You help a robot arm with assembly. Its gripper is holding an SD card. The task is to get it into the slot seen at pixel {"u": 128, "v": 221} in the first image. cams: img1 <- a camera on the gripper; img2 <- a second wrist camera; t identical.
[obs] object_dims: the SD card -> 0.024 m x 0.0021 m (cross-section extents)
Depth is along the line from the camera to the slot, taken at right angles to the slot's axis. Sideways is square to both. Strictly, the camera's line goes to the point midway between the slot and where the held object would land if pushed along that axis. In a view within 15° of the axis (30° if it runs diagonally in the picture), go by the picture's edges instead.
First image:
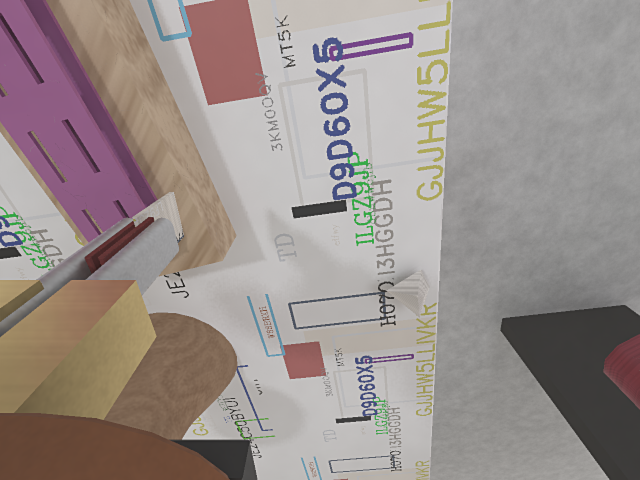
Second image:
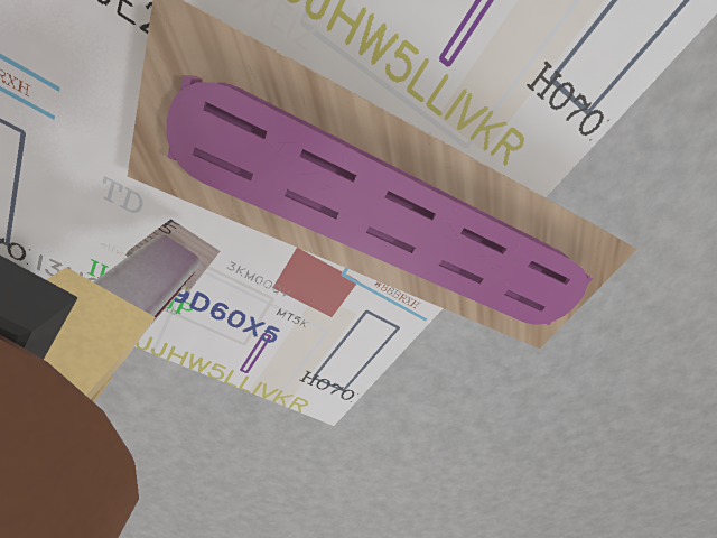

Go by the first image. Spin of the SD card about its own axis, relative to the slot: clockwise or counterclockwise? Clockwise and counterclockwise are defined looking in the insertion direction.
Clockwise
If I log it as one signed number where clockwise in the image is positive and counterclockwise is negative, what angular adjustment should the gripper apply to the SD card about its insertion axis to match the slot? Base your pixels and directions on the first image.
-15°
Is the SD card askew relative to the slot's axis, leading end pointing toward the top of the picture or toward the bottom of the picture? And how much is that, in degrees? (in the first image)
Down, 1°
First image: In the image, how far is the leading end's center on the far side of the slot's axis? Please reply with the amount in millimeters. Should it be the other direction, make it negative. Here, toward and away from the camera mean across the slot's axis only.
-30.9
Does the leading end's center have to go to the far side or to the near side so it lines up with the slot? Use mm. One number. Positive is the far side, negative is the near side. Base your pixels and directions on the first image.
+30.9
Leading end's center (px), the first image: (177, 214)
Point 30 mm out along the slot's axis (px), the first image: (90, 249)
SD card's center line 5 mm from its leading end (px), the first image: (172, 218)
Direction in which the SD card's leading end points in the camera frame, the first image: [0.00, -0.45, 0.89]
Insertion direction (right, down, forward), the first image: [0.00, -0.47, 0.88]
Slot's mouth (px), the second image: (223, 164)
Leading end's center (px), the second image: (195, 236)
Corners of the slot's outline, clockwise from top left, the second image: (194, 146), (253, 173), (251, 181), (192, 154)
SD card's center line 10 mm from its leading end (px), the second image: (185, 246)
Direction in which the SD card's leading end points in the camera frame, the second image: [-0.02, -0.49, 0.87]
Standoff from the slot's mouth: 9.3 mm
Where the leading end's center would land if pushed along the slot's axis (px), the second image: (203, 229)
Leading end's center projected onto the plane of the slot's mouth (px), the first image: (184, 208)
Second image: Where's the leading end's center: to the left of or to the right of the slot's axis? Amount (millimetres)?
Left, 15.1 mm
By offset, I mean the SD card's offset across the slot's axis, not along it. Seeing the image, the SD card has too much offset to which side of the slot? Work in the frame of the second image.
The left
